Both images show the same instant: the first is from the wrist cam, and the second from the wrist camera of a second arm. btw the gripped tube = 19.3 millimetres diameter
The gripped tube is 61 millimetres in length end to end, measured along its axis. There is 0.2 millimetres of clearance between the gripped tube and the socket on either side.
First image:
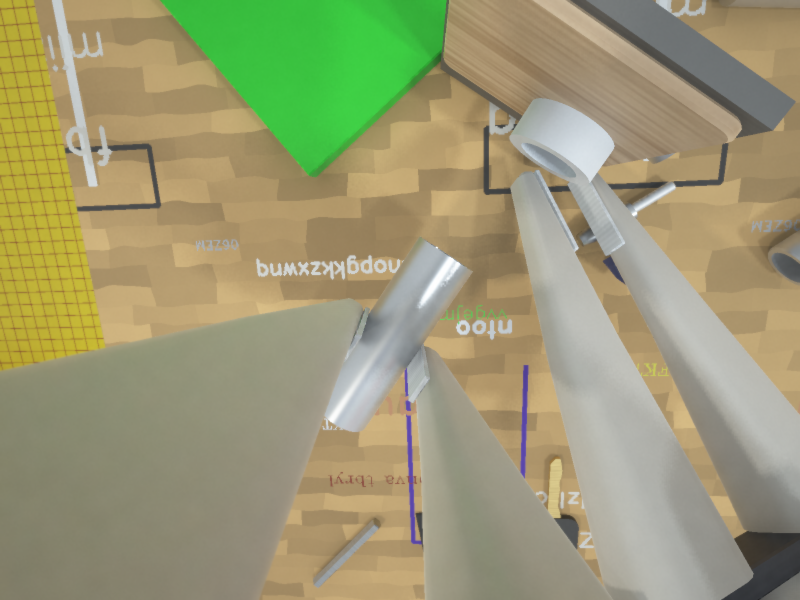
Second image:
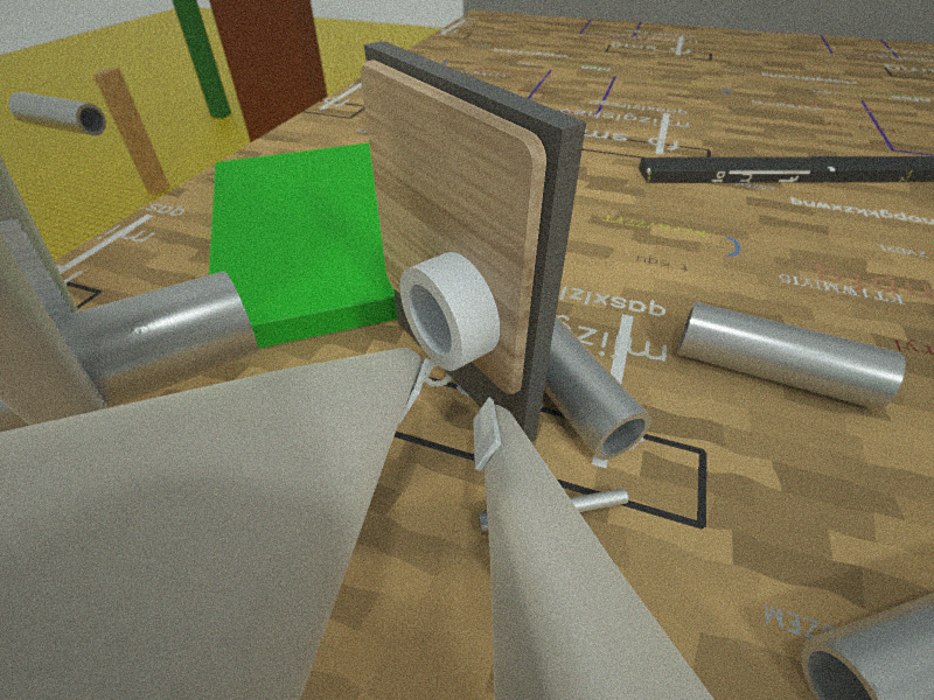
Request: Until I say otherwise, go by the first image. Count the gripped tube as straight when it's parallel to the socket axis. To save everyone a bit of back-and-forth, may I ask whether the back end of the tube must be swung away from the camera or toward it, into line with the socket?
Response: Away
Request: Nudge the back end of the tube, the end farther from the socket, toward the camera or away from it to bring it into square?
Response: Away from it
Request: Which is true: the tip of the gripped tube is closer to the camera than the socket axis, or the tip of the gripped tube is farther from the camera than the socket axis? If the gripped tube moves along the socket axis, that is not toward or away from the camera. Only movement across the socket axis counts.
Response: closer
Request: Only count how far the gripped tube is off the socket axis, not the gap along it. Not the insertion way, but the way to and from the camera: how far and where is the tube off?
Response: 16 mm too close to the camera
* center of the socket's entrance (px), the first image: x=548, y=160
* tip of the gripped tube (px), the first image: x=446, y=253
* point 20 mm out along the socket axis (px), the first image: x=510, y=215
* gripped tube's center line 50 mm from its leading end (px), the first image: x=358, y=385
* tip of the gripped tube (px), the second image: x=240, y=313
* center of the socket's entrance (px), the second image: x=429, y=320
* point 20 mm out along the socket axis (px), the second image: x=359, y=352
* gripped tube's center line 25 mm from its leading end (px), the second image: x=110, y=355
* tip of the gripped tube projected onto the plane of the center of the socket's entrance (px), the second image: x=399, y=253
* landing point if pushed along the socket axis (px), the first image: x=525, y=131
